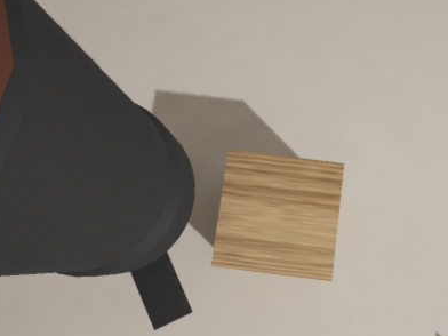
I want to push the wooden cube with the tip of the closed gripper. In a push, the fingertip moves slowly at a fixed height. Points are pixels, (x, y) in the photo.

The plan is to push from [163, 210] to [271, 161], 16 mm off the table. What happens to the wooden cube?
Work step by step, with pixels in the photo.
In the photo, it goes mostly right.
The center of mass is at [279, 220].
The push's line passes above the center of mass.
Pushing right, above the center of mass, turns it clockwise.
Answer: It slides, and turns clockwise by about 40° (seen from above).
